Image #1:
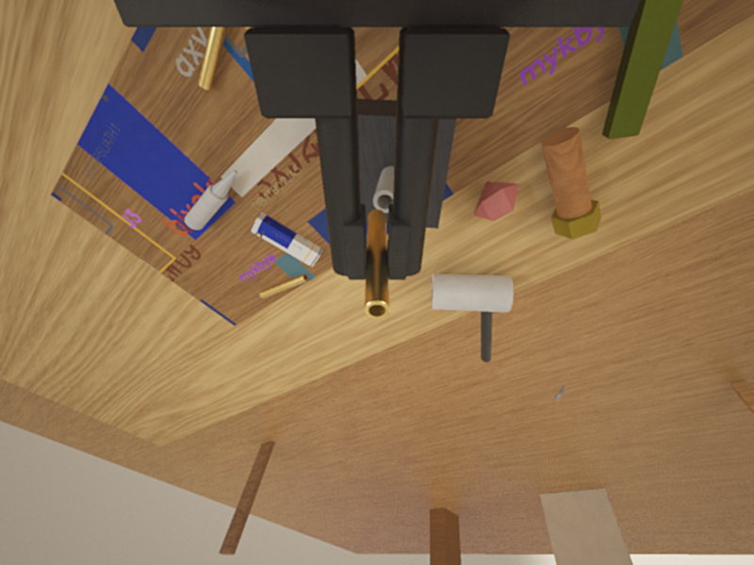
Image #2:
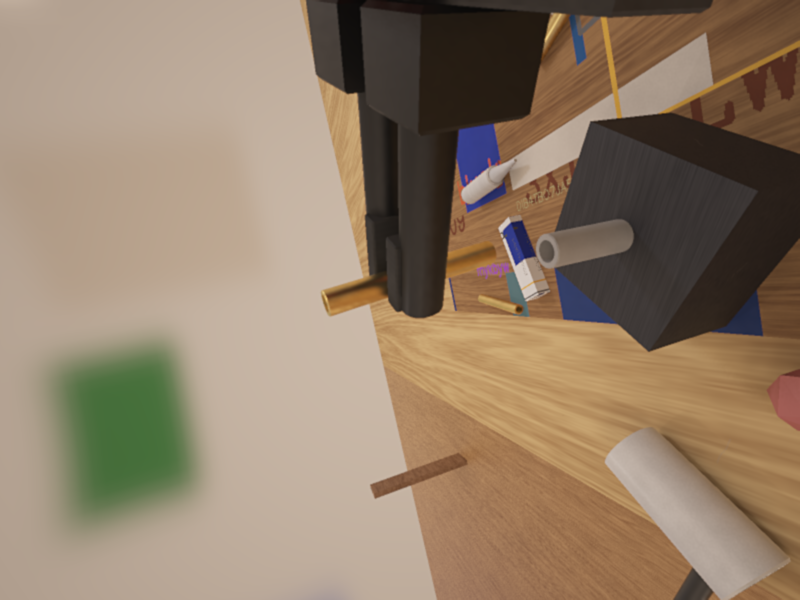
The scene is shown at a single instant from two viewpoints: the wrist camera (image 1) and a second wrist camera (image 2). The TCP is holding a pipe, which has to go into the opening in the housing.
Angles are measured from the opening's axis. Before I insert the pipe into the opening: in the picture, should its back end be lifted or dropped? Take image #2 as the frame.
Lifted
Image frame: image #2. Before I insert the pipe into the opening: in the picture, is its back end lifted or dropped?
Dropped
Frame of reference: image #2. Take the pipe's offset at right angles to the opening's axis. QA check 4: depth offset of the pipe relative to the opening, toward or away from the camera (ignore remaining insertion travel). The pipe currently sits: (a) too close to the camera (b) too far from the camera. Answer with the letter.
a
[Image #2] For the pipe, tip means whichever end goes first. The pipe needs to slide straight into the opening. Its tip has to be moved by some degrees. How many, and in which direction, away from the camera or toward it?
5.5 degrees, toward the camera.
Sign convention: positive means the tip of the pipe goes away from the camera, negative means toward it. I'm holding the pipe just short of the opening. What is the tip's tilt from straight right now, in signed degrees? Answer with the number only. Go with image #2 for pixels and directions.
5.5
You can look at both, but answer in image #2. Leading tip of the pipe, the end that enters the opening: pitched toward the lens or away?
Away
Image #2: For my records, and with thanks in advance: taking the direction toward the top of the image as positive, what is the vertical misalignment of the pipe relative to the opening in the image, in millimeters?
+4.1 mm
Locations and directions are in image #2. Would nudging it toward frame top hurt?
Yes
